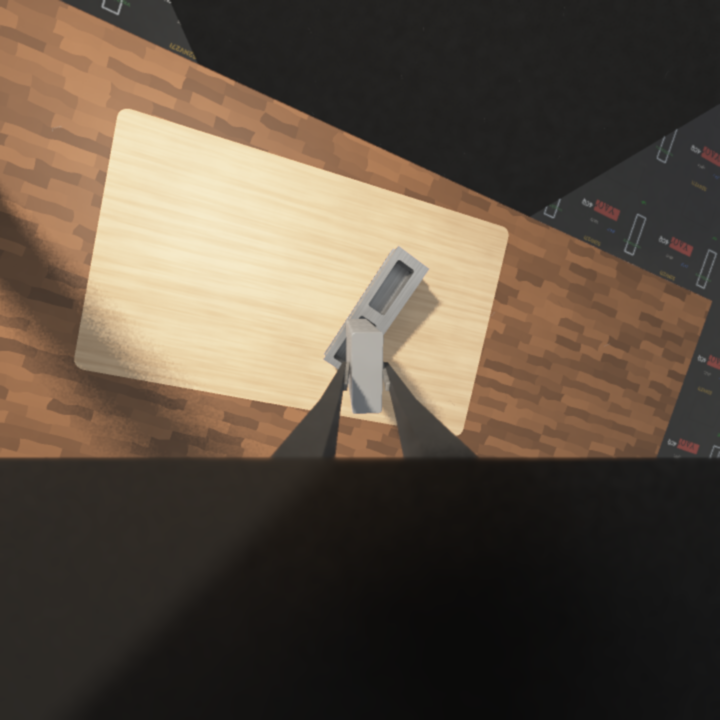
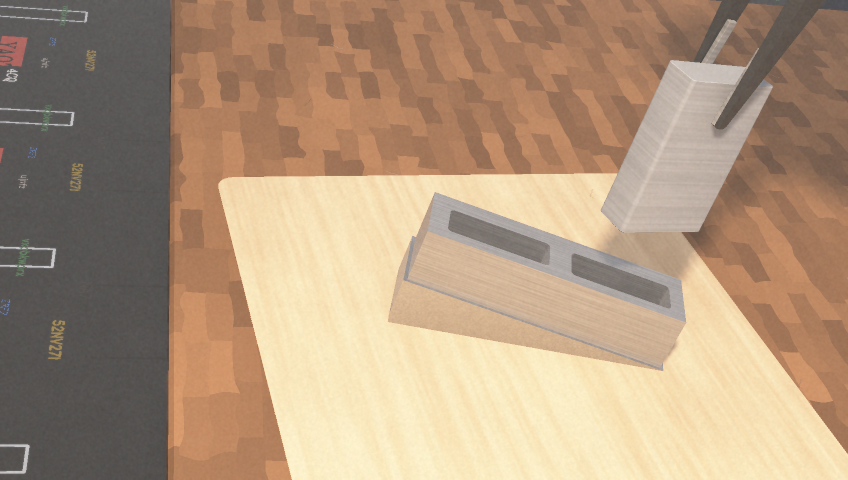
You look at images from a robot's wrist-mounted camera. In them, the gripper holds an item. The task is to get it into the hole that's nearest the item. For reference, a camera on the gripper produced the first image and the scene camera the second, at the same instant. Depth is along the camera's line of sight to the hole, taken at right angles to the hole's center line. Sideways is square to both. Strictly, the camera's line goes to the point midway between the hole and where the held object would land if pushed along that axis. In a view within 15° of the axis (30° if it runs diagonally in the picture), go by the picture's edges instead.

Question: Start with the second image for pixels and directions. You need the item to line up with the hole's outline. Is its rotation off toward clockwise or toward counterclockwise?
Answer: It's off toward counterclockwise.
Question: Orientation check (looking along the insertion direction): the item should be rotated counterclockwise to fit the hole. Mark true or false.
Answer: False
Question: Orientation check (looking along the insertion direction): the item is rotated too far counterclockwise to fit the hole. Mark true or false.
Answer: True
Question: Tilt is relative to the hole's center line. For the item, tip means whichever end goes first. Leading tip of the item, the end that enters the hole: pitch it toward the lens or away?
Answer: Away
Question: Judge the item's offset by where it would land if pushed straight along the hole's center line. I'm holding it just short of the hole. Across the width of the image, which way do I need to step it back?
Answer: To the right.
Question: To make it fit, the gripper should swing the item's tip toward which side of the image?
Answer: Left
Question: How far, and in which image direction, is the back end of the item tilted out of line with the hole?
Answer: 2° to the left
